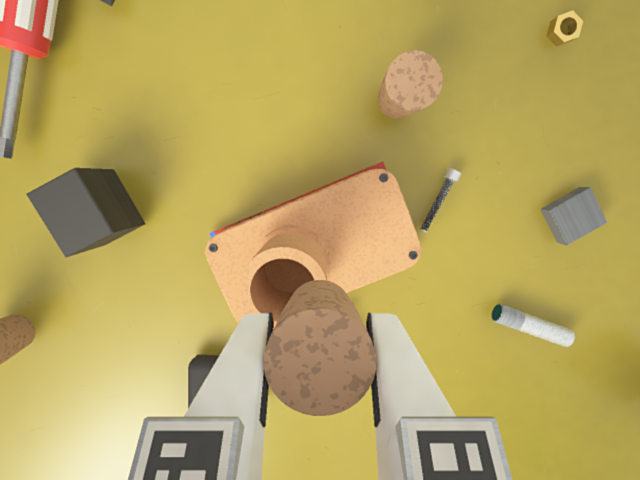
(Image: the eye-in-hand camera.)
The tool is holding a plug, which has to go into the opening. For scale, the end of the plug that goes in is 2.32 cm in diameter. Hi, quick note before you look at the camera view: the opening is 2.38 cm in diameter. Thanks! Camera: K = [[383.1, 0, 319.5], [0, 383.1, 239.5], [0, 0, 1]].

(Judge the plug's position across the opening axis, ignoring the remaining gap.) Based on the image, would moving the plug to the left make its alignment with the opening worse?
No
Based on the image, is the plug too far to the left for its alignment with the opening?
No
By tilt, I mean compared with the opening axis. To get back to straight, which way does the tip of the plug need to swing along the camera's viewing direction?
Toward the camera
